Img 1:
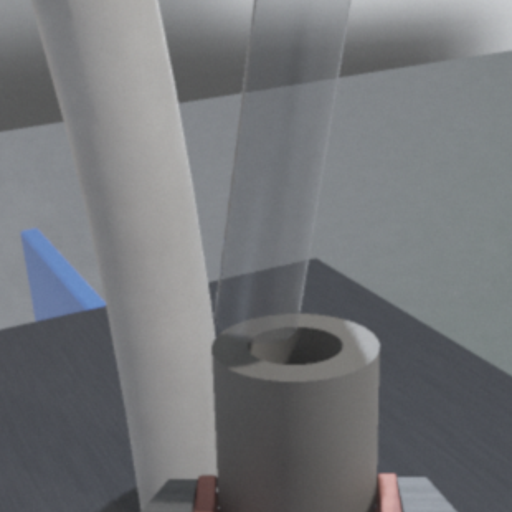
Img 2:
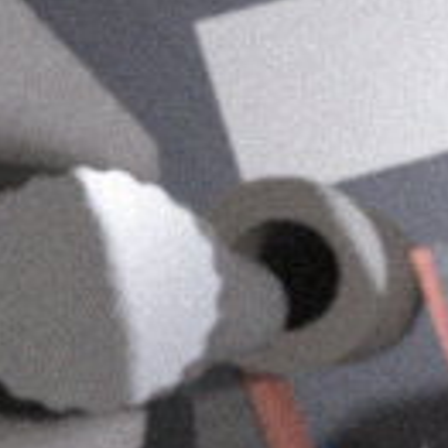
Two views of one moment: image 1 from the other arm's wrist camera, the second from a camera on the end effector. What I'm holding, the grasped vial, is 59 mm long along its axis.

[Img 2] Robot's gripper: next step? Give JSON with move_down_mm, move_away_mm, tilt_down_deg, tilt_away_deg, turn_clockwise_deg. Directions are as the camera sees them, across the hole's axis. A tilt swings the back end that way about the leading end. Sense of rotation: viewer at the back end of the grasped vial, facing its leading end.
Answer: {"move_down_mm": -3.8, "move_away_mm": -3.6, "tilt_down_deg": 1, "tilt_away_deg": 9, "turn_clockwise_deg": 0}
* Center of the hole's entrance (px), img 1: [295, 345]
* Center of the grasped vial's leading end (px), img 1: [254, 326]
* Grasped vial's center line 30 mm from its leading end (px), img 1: [290, 79]
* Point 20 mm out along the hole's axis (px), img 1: [293, 187]
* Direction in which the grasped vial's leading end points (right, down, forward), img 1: [-0.13, 0.90, 0.42]
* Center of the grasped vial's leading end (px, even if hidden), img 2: [233, 308]
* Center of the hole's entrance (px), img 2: [282, 275]
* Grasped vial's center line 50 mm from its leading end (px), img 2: [125, 295]
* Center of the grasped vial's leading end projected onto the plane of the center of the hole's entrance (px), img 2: [243, 308]
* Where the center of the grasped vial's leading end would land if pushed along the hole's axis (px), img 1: [255, 352]

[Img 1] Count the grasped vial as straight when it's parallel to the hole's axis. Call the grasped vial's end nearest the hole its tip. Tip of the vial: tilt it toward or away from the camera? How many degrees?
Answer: Toward, 3°
